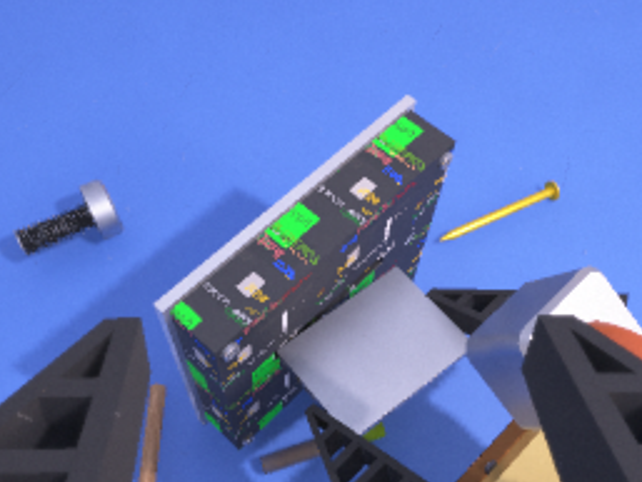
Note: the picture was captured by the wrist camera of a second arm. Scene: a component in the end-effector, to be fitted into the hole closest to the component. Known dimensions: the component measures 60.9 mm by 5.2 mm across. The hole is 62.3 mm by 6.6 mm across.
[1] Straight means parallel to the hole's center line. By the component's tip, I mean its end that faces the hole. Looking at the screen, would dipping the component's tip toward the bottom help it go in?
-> Yes
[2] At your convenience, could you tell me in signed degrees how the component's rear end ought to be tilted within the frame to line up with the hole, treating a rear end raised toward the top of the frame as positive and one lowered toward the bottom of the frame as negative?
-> +7°
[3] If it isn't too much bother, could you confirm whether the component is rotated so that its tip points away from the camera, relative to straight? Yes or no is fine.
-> Yes
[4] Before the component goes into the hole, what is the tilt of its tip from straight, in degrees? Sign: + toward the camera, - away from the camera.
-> -3°
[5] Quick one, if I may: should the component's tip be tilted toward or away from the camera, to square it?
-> Toward
